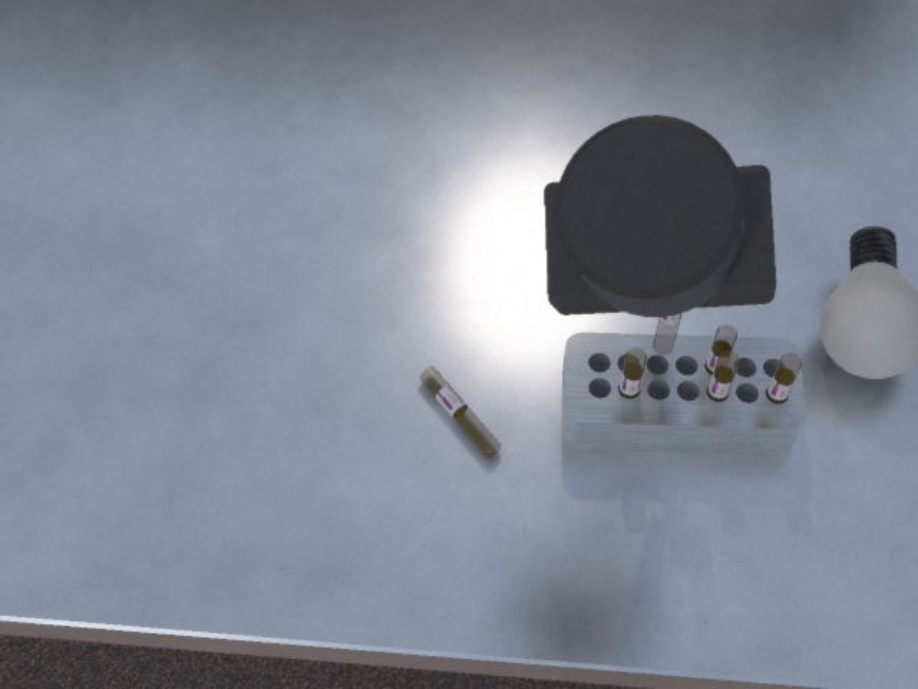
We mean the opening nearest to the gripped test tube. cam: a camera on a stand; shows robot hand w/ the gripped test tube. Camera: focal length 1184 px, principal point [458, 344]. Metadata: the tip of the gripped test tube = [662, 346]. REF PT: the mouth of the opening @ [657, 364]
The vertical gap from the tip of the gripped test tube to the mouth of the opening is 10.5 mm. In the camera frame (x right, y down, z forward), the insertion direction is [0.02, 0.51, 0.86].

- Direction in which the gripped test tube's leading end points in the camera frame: [0.02, 0.51, 0.86]
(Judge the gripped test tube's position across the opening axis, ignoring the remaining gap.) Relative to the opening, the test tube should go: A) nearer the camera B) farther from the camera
A
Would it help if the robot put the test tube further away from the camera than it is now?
No
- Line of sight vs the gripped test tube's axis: 32°
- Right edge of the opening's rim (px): [668, 367]
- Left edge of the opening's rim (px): [646, 361]
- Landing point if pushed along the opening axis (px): [660, 356]
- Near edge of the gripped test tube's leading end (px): [661, 354]
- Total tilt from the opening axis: 0°
